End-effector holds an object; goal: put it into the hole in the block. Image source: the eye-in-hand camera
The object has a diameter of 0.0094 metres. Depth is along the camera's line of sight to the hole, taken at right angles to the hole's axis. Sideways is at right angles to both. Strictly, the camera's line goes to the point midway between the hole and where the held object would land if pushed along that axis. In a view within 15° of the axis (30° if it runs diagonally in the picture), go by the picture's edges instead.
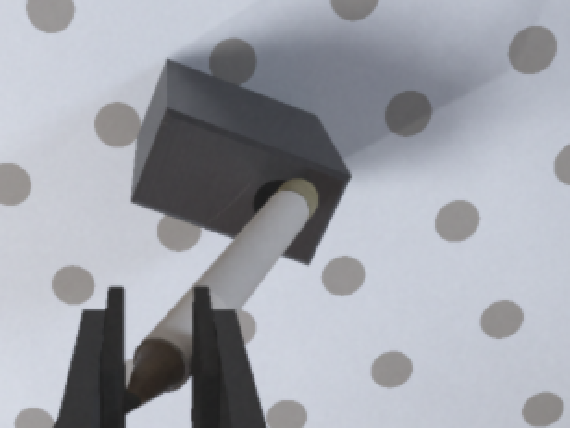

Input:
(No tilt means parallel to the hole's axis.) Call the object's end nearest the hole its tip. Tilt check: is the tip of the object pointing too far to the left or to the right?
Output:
right
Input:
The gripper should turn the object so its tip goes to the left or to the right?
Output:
So the tip goes to the left.
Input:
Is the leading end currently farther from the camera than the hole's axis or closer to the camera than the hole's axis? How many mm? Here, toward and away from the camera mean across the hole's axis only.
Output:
closer, 0.6 mm
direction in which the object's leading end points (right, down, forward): [0.38, -0.38, 0.85]
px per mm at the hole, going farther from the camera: 4.0
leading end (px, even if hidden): [299, 197]
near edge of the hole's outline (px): [269, 181]
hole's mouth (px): [277, 203]
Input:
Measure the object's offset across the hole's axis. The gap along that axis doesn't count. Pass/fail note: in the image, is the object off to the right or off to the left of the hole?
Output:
Off to the right
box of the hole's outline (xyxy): [252, 179, 302, 227]
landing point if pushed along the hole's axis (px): [298, 193]
